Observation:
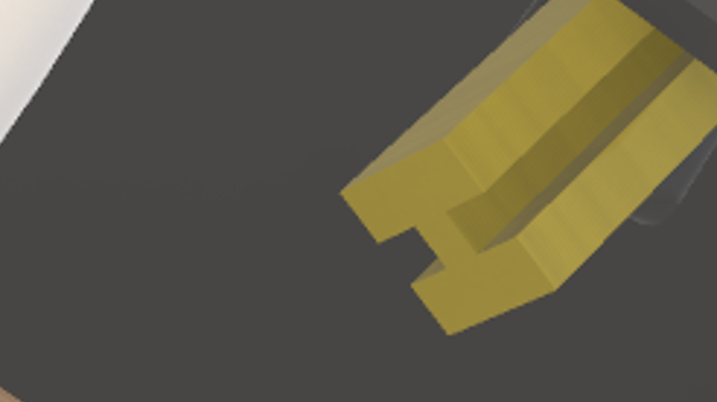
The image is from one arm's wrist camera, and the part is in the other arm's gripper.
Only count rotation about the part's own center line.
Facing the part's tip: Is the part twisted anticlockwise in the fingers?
no
